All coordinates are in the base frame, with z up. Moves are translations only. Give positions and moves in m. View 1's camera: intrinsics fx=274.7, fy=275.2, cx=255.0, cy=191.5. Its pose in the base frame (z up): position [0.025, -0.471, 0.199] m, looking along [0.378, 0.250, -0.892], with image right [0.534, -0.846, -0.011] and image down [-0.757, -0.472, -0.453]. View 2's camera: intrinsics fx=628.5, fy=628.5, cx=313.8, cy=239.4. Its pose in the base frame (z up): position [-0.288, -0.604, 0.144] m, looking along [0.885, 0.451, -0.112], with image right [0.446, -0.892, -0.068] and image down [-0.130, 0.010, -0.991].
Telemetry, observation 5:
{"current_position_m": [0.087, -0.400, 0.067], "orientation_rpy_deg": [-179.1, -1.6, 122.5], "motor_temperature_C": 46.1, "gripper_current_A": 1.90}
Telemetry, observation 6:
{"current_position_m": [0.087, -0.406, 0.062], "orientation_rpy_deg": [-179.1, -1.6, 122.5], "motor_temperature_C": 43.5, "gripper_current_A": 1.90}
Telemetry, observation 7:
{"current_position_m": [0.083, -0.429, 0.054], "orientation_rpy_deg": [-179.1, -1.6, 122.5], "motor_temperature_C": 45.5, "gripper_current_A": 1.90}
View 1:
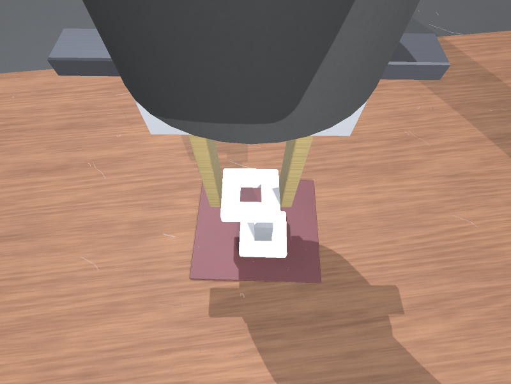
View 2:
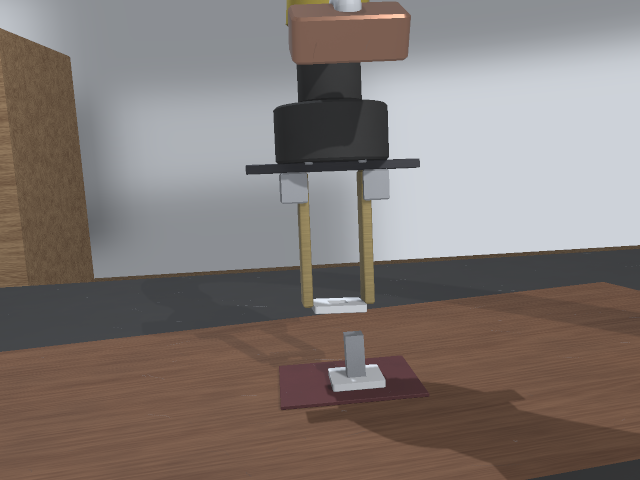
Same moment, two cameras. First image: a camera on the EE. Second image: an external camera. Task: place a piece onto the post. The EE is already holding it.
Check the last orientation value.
[-179.1, -1.6, 122.5]
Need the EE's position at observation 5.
[0.087, -0.400, 0.067]
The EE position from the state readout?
[0.083, -0.429, 0.054]
